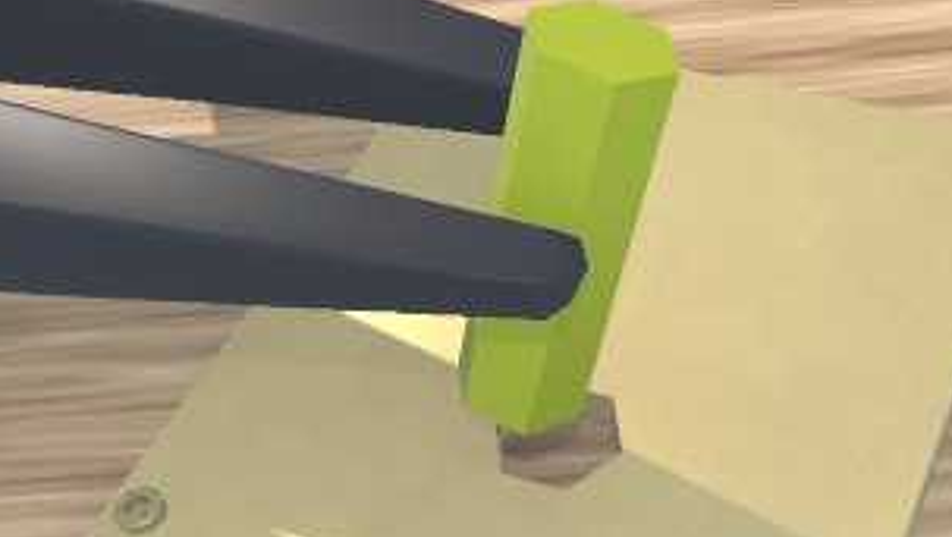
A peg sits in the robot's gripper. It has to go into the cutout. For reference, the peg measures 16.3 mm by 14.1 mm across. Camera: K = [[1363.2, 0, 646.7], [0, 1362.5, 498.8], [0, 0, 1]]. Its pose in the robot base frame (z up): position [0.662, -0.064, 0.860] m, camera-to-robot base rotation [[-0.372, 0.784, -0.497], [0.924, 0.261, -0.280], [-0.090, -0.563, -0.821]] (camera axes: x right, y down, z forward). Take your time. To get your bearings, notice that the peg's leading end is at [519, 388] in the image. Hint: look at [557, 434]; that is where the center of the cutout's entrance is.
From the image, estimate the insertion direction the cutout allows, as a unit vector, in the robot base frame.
[0.00, 0.00, -1.00]

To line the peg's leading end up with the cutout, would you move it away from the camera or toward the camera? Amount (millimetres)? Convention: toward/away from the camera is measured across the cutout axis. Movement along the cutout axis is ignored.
2 mm toward

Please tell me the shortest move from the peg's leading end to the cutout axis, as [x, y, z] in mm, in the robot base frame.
[-0.3, 3.7, 0.0]

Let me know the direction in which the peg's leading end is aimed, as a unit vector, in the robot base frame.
[0.28, -0.24, -0.93]

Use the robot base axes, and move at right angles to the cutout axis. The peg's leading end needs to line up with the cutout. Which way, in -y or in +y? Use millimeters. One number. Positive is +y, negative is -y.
4

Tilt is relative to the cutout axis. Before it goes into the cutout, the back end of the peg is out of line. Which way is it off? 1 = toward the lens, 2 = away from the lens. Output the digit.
2
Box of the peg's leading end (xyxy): [459, 346, 579, 433]
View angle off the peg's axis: 49 degrees
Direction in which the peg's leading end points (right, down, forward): [-0.24, 0.68, 0.69]
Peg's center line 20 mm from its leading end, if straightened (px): [488, 271]
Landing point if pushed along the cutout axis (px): [530, 429]
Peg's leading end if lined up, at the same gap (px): [548, 393]
